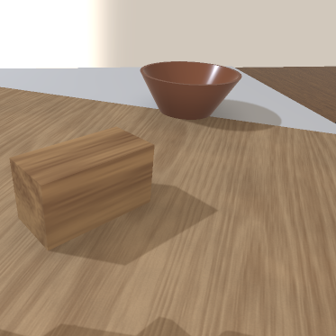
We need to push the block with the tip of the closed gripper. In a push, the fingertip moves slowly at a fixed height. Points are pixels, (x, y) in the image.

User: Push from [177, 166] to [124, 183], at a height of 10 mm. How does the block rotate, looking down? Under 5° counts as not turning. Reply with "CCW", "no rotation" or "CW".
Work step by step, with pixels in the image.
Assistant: In the image, it goes mostly left.
The center of mass is at [85, 181]. Projected to the push's height, it's at [86, 196].
The push's line passes through the center of mass.
Pushing left, through the center of mass, slides it with almost no turn.
Answer: no rotation
